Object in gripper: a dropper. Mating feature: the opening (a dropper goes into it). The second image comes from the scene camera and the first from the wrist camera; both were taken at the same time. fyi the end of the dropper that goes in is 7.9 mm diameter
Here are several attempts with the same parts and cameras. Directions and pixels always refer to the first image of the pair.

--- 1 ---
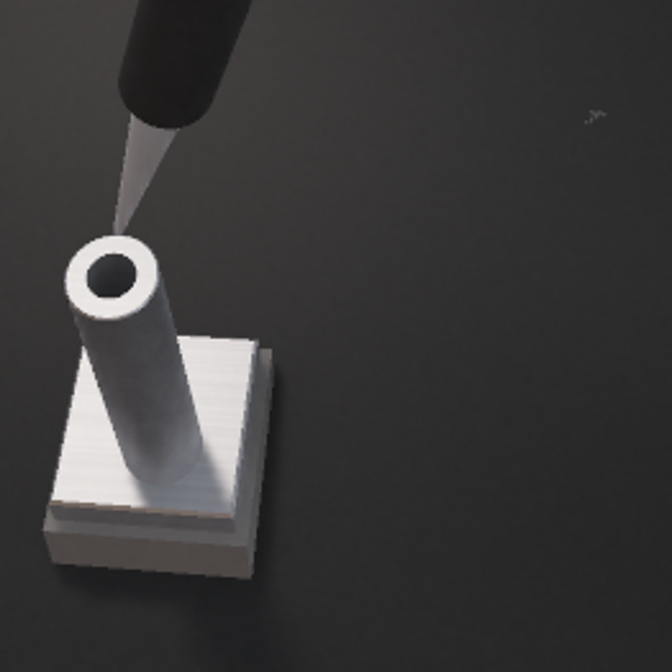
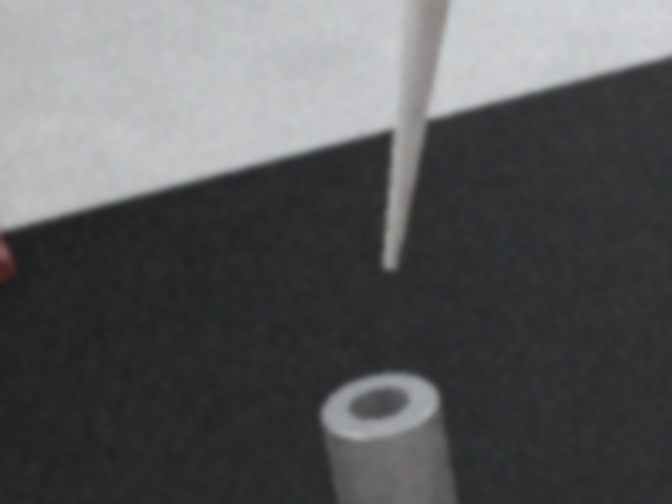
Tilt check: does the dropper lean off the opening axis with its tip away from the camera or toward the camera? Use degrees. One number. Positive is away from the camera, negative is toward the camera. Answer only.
14
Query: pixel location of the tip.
[118, 231]
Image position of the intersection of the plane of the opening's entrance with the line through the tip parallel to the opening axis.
[135, 289]
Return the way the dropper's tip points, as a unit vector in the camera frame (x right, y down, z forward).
[-0.23, 0.51, 0.83]
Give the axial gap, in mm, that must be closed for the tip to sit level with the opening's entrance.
19.3 mm

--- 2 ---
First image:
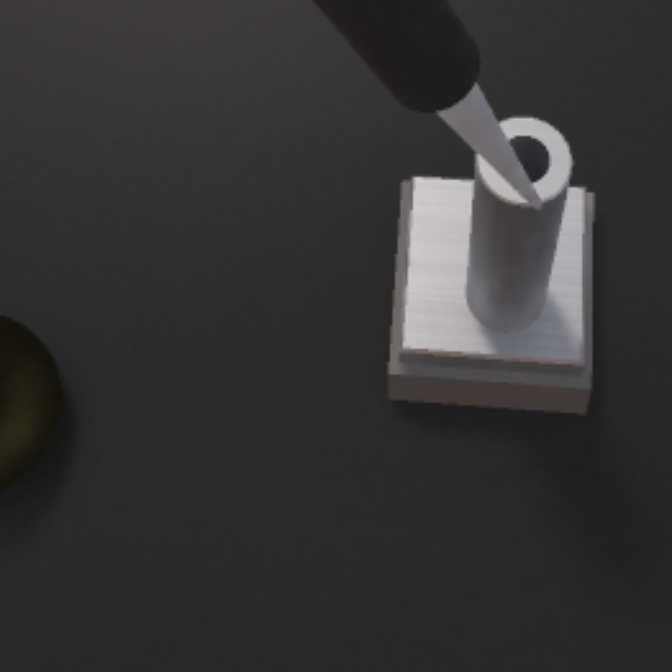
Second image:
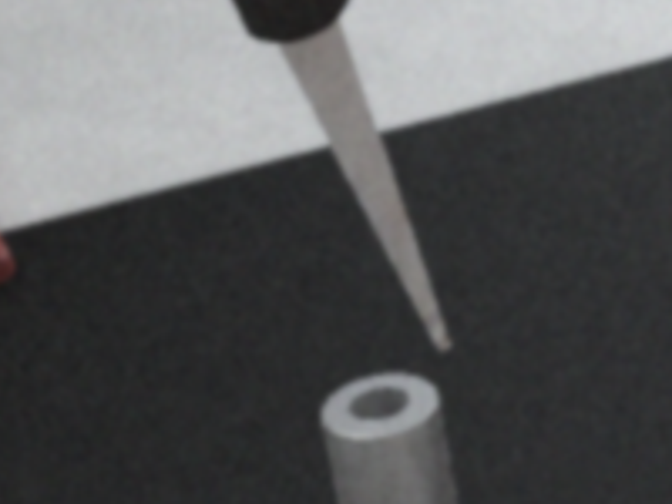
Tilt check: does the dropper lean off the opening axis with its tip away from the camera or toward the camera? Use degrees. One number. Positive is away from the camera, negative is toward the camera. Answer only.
5
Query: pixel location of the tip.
[537, 204]
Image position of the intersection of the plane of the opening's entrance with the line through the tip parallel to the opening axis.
[533, 229]
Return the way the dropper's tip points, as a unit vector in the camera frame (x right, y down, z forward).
[0.34, 0.47, 0.82]
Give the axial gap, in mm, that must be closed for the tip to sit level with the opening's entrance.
10.9 mm
